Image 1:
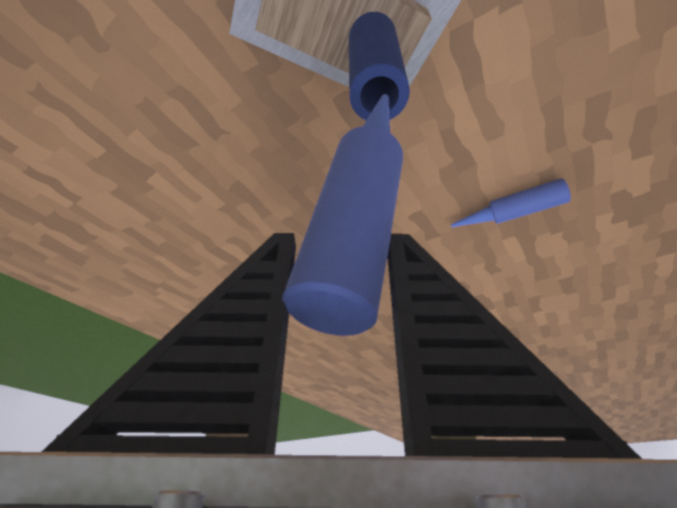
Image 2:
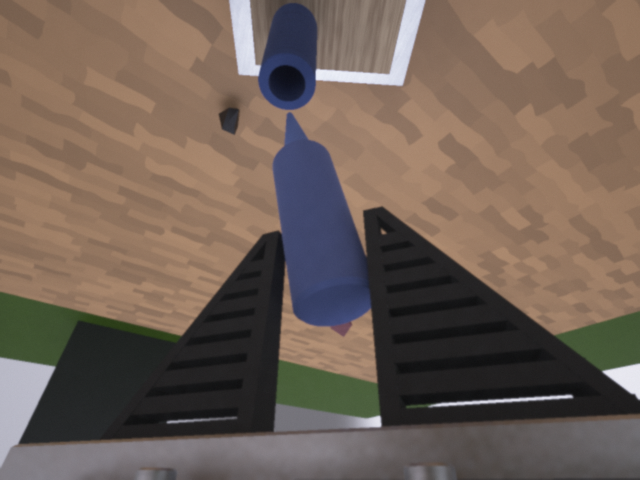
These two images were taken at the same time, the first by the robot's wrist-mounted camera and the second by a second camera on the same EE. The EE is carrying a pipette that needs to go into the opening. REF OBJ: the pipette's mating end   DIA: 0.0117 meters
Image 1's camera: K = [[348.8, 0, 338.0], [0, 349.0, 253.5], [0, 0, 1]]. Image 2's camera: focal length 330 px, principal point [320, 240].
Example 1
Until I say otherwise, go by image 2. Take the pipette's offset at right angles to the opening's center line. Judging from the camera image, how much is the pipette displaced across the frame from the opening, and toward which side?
2.4 mm toward the right

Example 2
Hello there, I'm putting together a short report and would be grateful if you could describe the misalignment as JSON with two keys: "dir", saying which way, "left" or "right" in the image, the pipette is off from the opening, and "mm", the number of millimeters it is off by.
{"dir": "right", "mm": 2.4}

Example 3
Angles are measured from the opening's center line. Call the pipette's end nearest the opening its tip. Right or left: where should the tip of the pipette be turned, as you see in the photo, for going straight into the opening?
right

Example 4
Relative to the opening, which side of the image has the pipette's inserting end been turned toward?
Left

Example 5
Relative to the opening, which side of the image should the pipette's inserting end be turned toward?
Right

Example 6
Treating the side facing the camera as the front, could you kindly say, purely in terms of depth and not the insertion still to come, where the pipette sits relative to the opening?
Behind it

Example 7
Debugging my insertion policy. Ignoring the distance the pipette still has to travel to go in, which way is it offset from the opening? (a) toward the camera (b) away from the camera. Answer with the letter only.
b

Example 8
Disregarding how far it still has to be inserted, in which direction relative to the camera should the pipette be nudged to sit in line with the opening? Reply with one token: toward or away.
toward

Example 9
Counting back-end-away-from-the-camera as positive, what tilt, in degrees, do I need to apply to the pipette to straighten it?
6 degrees
